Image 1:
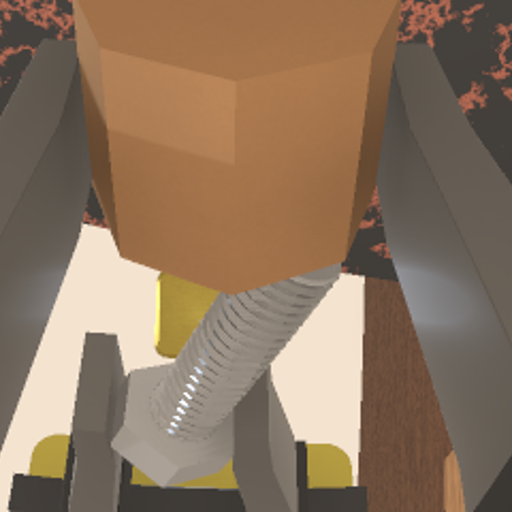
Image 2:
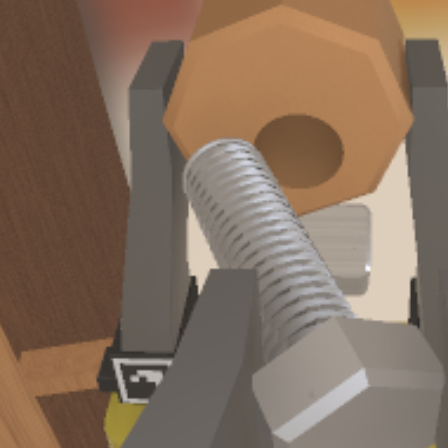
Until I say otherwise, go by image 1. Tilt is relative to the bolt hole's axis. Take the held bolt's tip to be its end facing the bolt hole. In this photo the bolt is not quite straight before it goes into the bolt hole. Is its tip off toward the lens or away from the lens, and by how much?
Away from the lens, 3°
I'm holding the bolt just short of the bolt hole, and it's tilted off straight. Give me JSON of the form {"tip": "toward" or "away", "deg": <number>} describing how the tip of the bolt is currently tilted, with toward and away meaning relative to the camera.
{"tip": "away", "deg": 3}
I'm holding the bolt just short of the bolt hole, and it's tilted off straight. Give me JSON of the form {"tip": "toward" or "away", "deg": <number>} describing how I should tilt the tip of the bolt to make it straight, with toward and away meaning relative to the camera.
{"tip": "toward", "deg": 3}
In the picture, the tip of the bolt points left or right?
right
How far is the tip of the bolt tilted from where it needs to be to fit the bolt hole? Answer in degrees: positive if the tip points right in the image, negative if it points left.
+23°
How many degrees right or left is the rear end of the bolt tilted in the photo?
23° left.
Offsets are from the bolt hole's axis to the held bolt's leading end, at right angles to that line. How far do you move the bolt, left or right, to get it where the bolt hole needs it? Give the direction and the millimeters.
14.0 mm left
